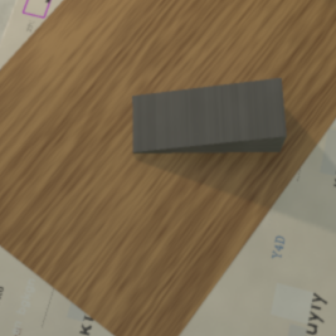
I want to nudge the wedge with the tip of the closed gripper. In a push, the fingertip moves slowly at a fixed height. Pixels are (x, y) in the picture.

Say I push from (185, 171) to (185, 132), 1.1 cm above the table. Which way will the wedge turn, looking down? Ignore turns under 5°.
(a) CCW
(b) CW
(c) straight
b
